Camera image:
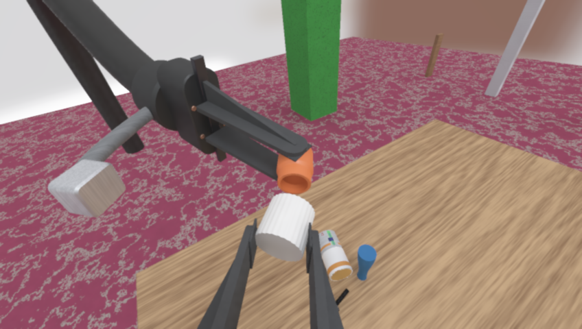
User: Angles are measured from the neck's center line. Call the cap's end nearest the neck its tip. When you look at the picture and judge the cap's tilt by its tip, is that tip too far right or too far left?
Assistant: The tip is too far right.
